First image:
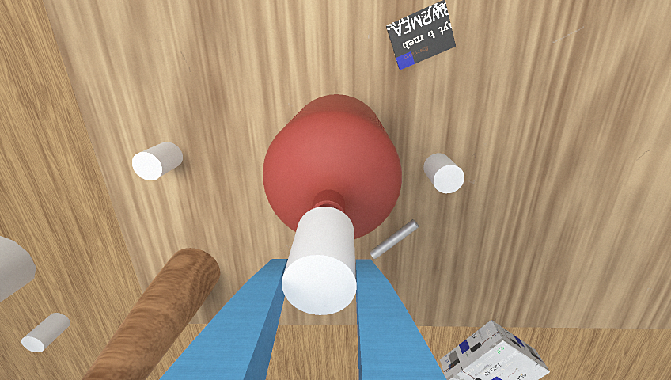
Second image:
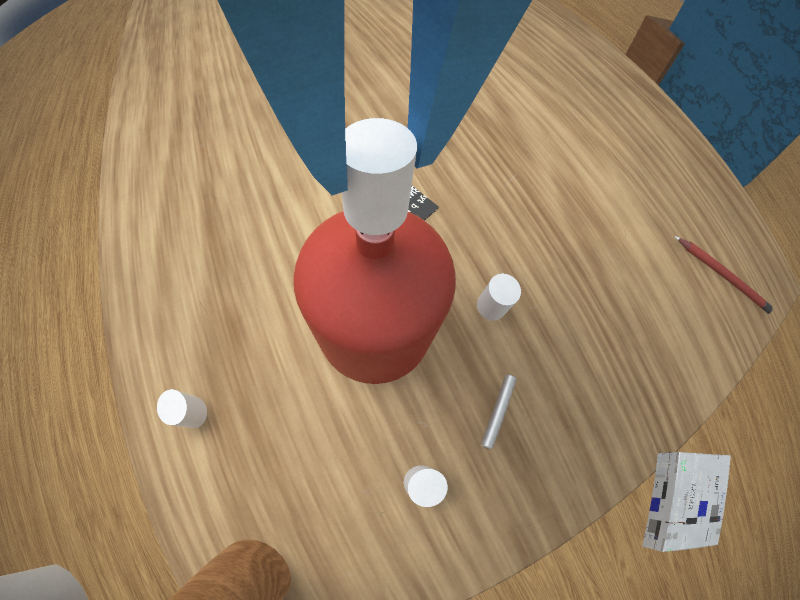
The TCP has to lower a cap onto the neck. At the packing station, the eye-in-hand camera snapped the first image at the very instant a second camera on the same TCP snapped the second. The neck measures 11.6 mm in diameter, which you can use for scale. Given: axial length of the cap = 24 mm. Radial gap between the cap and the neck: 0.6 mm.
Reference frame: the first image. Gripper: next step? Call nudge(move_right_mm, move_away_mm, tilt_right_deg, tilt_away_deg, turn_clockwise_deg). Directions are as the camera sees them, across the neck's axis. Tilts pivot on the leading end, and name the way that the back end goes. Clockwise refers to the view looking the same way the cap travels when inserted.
nudge(0.0, -0.2, 0, 0, 0)
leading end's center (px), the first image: (325, 231)
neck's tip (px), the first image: (327, 216)
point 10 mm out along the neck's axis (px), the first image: (325, 232)
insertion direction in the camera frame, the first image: [0.03, -0.39, 0.92]
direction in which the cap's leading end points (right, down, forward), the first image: [0.03, -0.39, 0.92]
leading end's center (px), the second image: (375, 208)
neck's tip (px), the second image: (375, 226)
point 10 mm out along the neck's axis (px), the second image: (375, 205)
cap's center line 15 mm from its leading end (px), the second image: (376, 171)
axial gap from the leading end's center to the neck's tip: 9.2 mm
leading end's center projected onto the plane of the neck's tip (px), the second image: (375, 226)
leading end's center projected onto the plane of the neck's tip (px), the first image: (327, 217)
